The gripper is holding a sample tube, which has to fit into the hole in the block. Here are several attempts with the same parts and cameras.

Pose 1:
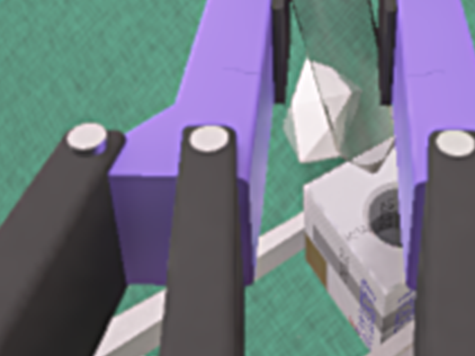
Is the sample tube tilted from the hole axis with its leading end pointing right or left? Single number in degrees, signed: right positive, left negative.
10
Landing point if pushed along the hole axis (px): [370, 206]
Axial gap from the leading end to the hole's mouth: 15.6 mm

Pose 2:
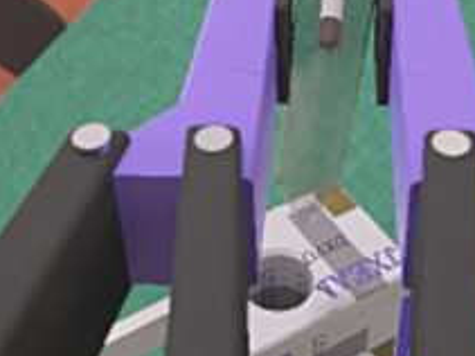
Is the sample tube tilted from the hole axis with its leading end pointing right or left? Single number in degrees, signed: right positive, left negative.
-5
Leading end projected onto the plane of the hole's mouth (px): [301, 285]
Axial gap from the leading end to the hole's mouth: 20.0 mm

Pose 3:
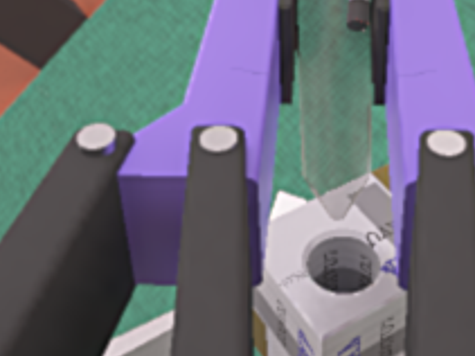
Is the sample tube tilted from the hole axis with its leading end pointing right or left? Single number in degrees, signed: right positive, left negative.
2
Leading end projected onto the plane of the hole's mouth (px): [336, 253]
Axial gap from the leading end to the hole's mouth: 11.7 mm

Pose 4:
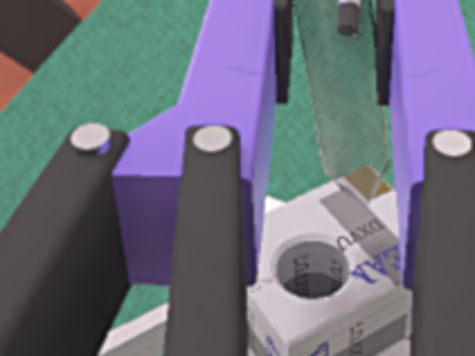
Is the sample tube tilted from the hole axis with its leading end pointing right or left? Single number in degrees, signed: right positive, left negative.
7
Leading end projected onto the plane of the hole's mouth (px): [360, 238]
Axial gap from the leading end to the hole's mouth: 11.2 mm

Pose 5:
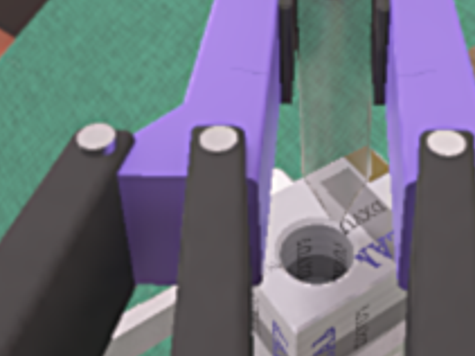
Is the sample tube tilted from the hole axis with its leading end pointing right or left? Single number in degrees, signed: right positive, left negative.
1
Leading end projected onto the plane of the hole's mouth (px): [336, 240]
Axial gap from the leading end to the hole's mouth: 7.9 mm
